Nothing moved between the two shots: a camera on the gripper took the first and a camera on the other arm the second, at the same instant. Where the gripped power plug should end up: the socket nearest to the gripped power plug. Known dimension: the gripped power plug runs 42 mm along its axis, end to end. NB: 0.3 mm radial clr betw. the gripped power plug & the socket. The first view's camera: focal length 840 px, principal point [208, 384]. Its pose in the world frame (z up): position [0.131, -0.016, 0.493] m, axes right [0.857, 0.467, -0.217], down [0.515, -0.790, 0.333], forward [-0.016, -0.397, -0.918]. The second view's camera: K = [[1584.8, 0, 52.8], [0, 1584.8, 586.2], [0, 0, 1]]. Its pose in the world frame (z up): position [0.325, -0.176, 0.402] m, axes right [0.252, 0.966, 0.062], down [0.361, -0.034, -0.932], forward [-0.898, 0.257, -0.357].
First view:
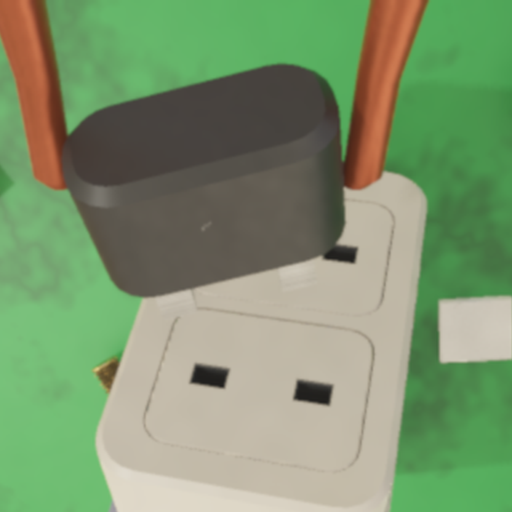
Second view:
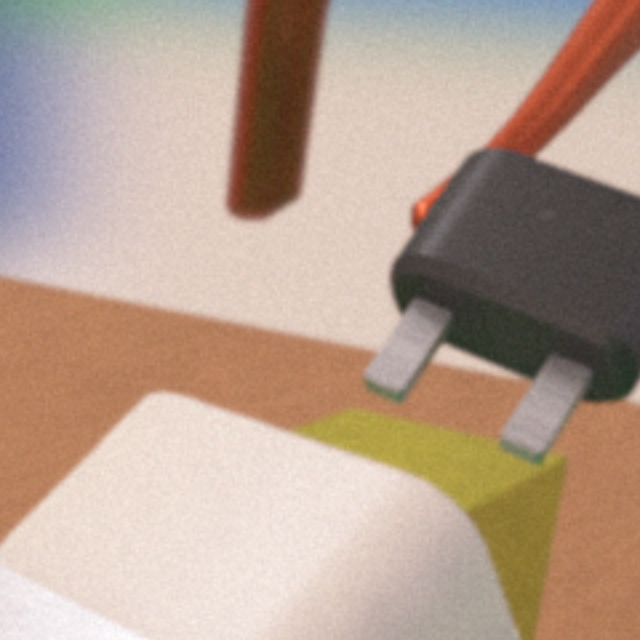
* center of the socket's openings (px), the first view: [260, 383]
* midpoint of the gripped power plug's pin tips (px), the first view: [238, 295]
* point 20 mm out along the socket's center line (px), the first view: [260, 325]
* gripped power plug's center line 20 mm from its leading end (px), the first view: [220, 224]
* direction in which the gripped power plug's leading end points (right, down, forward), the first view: [0.18, 0.48, 0.86]
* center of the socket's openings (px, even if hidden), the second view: [350, 561]
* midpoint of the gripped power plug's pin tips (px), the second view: [449, 420]
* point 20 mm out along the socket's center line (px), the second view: [437, 464]
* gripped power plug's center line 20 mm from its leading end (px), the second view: [515, 319]
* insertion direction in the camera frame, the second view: [-0.67, 0.69, -0.27]
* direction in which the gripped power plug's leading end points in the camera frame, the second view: [-0.56, 0.78, -0.27]
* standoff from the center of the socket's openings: 28 mm
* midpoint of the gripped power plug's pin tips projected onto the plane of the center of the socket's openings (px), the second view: [329, 553]
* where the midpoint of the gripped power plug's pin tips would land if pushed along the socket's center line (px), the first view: [242, 380]

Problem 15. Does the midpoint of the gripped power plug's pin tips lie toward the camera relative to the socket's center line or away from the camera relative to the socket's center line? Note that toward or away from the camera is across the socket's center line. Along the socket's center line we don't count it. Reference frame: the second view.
away

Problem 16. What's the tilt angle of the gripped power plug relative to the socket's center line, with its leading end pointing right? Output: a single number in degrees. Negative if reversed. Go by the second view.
+8.0

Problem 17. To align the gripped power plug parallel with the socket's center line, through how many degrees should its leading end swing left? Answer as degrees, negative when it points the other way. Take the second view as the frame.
+8.0

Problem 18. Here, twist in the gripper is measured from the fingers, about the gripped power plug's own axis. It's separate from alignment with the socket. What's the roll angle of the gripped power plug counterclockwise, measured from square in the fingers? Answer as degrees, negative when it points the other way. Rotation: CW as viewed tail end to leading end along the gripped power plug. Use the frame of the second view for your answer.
+9.2

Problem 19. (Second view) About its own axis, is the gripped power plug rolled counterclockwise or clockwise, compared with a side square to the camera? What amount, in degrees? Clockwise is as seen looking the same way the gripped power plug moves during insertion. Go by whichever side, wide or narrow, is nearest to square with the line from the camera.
15.5 degrees clockwise

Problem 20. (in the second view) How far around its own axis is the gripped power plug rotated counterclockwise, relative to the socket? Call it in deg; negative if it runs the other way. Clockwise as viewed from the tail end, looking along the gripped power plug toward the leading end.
+21.7
